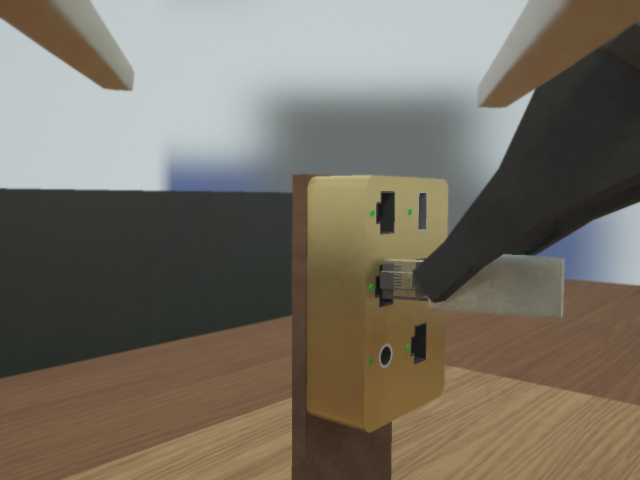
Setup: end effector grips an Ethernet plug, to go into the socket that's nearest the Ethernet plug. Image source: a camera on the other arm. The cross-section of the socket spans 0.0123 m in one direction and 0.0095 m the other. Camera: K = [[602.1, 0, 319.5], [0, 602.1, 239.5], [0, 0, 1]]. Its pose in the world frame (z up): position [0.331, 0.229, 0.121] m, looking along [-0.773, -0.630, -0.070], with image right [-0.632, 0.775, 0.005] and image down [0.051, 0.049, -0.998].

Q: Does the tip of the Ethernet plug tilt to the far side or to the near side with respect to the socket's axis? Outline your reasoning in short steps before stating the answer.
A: If it were straight, the Ethernet plug would be seen about 57° from end-on
It's seen about 71° from end-on
Its rear end leans 71 - 57 = 14° to the far side, so its tip points to the near side
So: Near side
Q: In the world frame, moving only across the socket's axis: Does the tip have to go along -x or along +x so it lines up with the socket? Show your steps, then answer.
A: Move toward the bottom of the picture ≈ 2.0 mm, along [0.16, 0.00, -0.99]
Move to the far side ≈ 2.4 mm, along [-0.99, 0.00, -0.16]
x: 2.0 × 0.16 + 2.4 × -0.99 = -2.1 mm
So: -x
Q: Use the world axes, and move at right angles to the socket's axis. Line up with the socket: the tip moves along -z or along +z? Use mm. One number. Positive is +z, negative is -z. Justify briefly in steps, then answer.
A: Move toward the bottom of the picture ≈ 2.0 mm, along [0.16, 0.00, -0.99]
Move to the far side ≈ 2.4 mm, along [-0.99, 0.00, -0.16]
z: 2.0 × -0.99 + 2.4 × -0.16 = -2.4 mm
So: -2.4
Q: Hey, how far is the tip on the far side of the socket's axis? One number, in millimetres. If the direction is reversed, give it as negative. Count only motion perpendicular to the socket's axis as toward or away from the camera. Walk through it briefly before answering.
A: Tip at (385, 278), socket at (386, 284)
Gap along the axis ≈ 1.0 mm
Pushed straight in, it lands at (383, 277)
Its miss has a component of 4.2 px to the near side
Scale that way ≈ 1.73 px/mm
Offset = 4.2 / 1.73 = 2.4 mm
So: -2.4
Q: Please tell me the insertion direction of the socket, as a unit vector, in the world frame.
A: [0.00, -1.00, 0.00]
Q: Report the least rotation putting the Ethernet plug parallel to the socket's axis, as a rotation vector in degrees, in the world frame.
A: [-1, 0, -14]
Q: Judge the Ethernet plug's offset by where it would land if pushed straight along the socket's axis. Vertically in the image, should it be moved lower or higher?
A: Lower
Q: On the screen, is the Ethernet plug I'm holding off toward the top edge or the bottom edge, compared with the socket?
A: top
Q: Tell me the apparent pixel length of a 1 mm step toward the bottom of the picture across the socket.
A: 3.2
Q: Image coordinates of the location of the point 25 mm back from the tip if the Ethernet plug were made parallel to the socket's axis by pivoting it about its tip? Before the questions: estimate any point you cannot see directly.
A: (459, 286)
